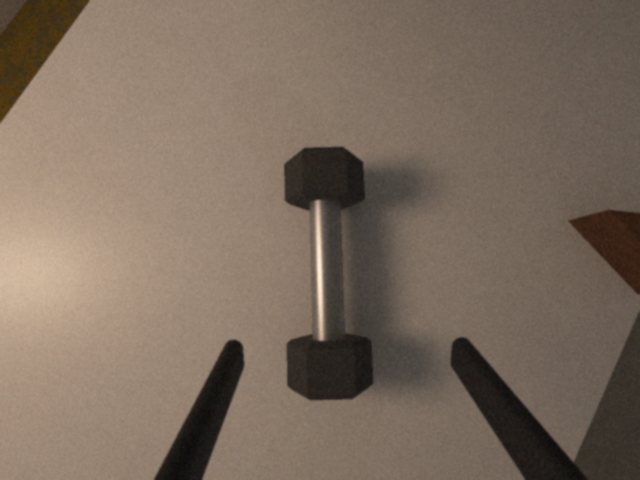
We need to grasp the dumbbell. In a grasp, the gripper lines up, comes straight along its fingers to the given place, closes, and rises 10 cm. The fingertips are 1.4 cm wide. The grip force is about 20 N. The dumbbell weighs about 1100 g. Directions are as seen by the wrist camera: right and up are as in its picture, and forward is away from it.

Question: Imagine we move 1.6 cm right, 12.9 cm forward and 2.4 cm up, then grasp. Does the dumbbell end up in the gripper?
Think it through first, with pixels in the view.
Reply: Open fingertips: (302, 267) and (407, 266)
Their height above the table: 2.0 cm
Way in: clear.
The fingers overlap it by 2.2 cm from their tips.
Width at the pads: 2.3 cm
Once gripped, the pads press on it head-on.
Weight: about 1100 g
Center of mass: (326, 269)
The pads can hold that.
Answer: Yes.
